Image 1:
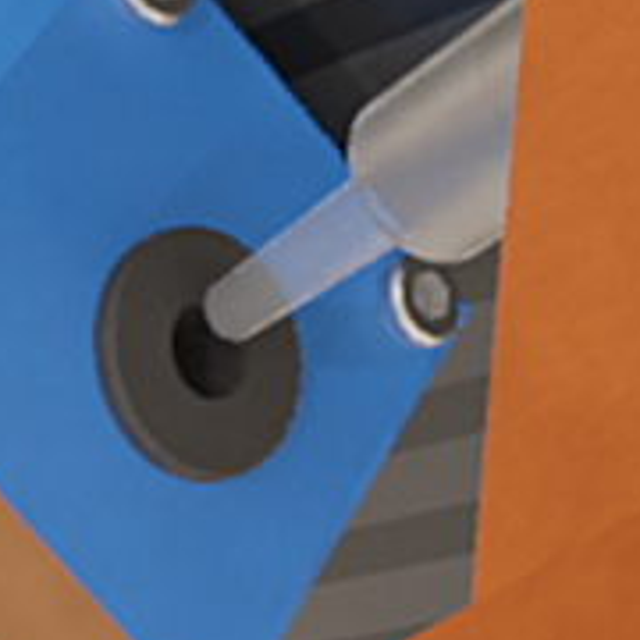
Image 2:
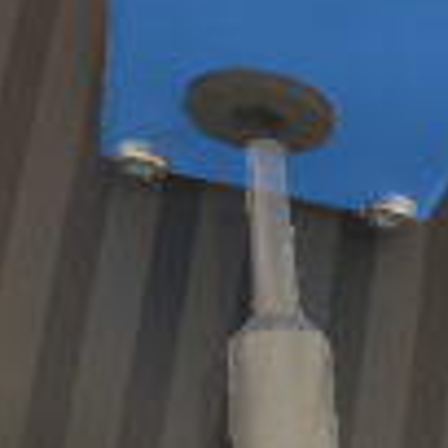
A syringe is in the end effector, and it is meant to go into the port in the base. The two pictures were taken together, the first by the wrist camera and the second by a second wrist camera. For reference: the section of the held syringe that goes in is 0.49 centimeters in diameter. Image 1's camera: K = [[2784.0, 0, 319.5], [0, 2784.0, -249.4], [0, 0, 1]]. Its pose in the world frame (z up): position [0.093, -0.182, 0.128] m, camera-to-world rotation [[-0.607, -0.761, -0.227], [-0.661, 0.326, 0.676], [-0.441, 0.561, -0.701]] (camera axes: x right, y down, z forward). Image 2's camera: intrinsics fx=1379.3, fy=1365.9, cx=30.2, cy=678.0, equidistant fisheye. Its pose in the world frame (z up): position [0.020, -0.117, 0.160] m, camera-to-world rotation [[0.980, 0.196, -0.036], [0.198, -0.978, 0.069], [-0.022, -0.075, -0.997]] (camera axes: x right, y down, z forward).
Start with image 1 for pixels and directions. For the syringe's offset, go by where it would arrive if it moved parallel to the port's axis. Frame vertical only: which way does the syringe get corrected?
Toward the bottom
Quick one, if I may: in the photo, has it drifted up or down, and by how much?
Up, 2.0 mm
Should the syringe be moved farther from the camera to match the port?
No
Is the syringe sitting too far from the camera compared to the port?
Yes
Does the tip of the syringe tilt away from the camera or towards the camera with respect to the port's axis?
away
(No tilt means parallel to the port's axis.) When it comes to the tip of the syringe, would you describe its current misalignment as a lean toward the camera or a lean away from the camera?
Away
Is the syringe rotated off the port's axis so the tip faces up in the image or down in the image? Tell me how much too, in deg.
11 deg down
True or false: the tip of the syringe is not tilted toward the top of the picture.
True
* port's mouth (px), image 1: (210, 349)
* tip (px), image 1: (231, 310)
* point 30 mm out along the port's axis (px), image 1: (544, 254)
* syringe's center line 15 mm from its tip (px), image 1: (354, 225)
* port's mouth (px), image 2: (257, 120)
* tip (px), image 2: (264, 146)
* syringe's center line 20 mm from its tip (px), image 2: (276, 318)
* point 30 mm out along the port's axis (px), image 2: (212, 376)
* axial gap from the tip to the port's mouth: 2.1 mm
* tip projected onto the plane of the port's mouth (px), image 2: (266, 130)
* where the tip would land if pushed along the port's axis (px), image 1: (210, 316)
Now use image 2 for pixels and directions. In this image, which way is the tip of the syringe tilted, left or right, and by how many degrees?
Left, 12 degrees
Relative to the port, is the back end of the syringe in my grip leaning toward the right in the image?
Yes
